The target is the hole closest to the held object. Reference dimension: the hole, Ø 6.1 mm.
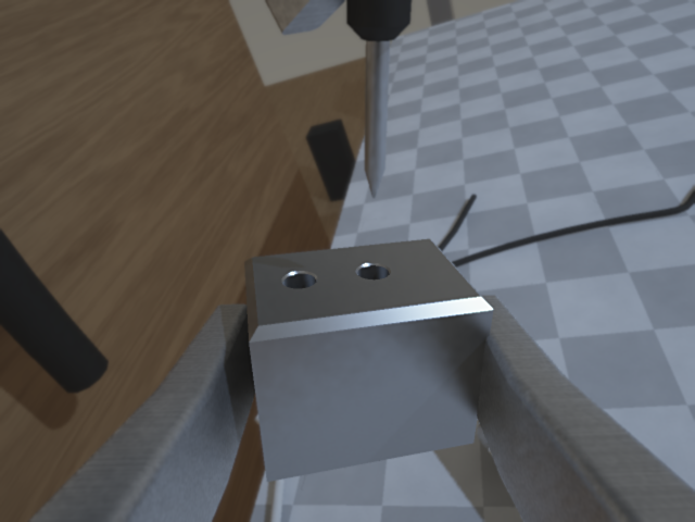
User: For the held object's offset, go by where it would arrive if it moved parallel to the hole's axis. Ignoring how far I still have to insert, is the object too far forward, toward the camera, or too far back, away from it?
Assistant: It's too far forward.

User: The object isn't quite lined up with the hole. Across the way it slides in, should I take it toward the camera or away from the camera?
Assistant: away

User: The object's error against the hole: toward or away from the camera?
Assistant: Toward

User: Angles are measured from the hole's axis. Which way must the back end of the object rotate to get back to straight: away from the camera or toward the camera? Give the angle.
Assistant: Away from the camera, 6°

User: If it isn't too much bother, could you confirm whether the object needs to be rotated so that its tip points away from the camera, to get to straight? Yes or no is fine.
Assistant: No

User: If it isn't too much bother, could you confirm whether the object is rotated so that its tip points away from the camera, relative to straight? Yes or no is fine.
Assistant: Yes
